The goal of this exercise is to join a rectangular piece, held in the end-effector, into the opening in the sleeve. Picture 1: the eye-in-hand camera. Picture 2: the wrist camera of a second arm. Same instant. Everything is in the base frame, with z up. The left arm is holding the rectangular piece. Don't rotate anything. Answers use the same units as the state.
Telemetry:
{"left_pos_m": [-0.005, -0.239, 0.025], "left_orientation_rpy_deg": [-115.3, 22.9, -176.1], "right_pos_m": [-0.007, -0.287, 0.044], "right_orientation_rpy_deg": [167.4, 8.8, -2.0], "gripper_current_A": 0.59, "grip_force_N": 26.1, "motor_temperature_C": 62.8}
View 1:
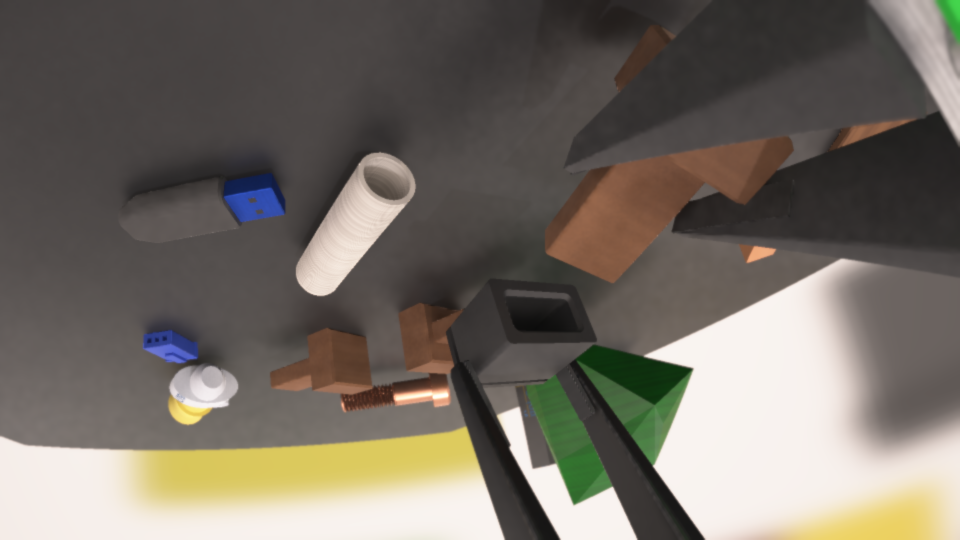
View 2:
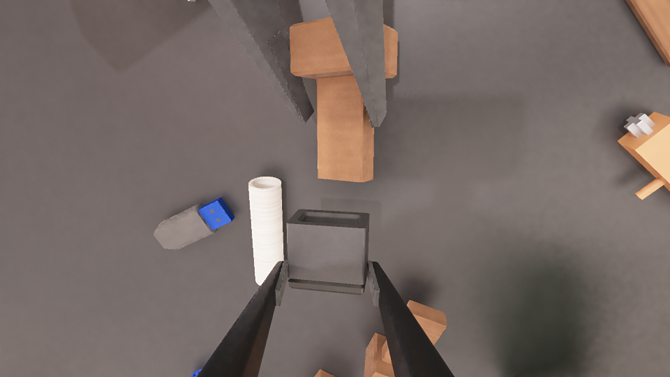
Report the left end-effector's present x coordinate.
-0.005 m
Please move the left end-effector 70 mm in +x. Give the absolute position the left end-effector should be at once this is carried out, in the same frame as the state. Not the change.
[0.065, -0.239, 0.025]
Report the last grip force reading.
26.1 N
